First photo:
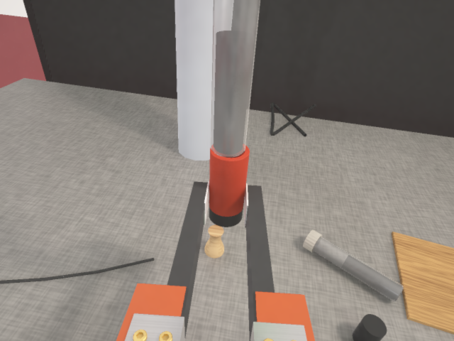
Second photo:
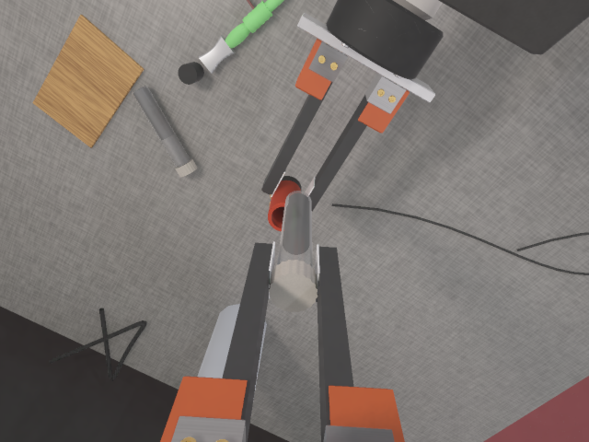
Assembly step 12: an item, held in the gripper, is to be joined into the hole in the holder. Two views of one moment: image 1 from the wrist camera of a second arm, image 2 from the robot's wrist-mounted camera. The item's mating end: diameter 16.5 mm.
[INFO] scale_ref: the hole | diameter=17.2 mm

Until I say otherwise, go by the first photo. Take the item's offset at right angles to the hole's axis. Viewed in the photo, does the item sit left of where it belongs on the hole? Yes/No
Yes

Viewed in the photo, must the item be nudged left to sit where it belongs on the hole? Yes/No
No

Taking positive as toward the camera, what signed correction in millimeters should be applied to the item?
-21 mm
